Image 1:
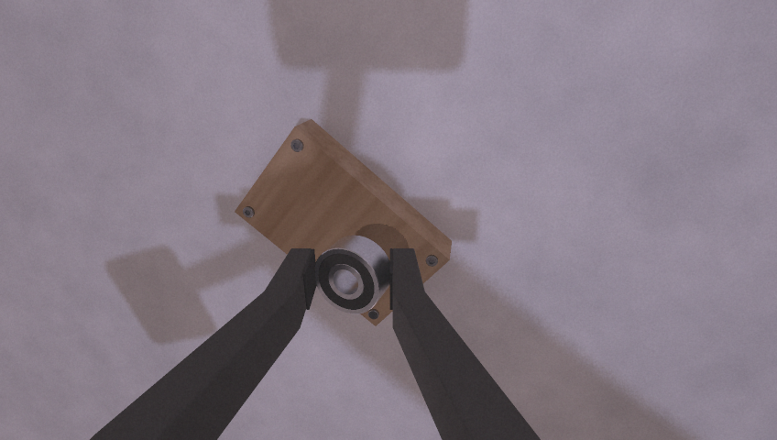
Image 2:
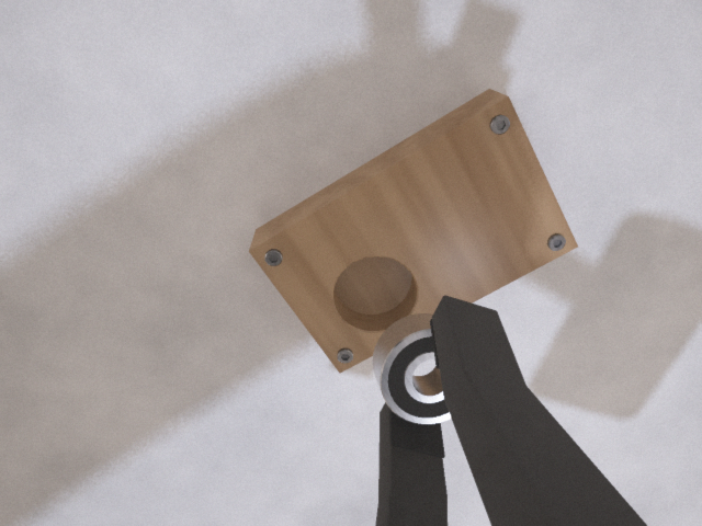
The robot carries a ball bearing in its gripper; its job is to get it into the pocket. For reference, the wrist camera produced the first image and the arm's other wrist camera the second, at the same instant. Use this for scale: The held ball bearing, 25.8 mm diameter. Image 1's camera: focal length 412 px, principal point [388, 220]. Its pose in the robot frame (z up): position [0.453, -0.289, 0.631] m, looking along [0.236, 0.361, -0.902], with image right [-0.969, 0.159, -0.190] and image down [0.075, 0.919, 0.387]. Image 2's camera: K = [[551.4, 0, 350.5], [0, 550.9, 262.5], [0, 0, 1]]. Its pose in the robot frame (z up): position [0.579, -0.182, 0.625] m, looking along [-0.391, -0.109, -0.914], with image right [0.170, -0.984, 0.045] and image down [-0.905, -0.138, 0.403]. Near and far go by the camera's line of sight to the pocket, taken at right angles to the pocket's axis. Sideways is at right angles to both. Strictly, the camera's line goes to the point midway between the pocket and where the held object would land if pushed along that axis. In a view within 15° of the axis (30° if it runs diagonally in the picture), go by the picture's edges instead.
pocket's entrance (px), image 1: [379, 251]
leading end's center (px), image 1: [360, 267]
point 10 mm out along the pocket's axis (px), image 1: [374, 261]
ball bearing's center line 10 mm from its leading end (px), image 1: [347, 280]
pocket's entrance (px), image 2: [375, 295]
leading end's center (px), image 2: [420, 359]
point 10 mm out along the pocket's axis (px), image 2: [378, 310]
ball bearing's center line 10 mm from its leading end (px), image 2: [429, 375]
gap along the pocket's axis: 32 mm
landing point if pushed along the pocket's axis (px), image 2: [404, 302]
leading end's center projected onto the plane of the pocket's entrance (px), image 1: [378, 231]
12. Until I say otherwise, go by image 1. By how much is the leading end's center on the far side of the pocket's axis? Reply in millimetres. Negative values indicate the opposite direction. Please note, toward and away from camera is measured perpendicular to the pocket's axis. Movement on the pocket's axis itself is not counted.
-9
